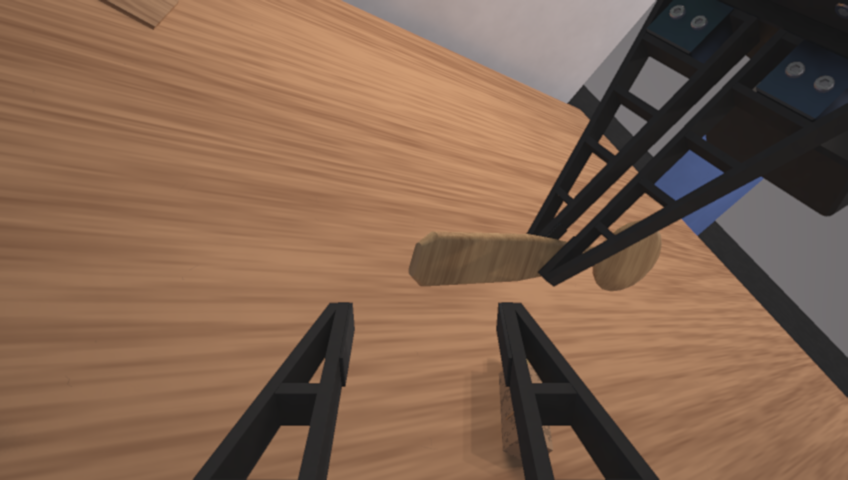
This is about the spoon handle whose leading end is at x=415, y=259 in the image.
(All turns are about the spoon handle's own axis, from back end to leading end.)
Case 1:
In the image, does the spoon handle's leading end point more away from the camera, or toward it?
toward
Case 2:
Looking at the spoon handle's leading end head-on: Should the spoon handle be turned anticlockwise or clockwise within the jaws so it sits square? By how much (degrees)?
15 degrees clockwise
